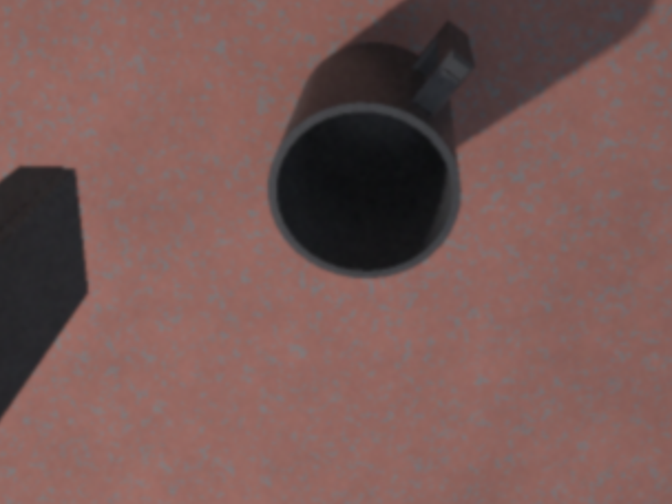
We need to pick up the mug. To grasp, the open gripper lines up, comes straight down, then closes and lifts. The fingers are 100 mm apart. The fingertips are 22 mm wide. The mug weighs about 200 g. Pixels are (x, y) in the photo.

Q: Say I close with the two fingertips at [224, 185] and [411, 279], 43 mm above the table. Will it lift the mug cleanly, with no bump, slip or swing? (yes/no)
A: no
